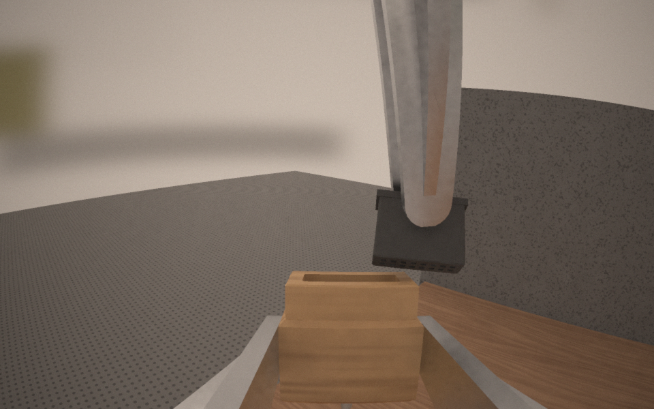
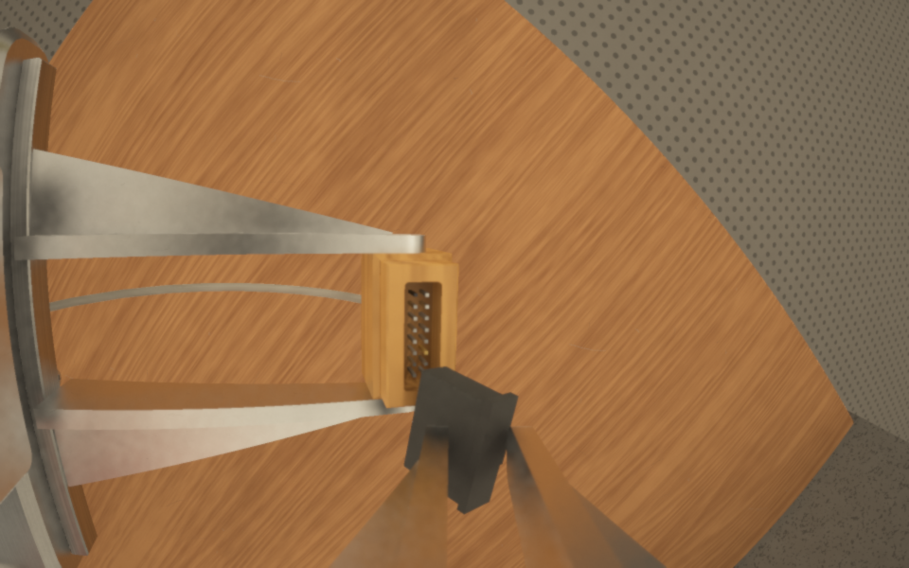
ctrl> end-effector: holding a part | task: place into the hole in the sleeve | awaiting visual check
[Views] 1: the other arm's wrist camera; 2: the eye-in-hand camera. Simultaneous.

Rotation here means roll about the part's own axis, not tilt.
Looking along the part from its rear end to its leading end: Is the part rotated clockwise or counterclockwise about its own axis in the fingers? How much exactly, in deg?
15° clockwise

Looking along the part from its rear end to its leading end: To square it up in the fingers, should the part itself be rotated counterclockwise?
Yes
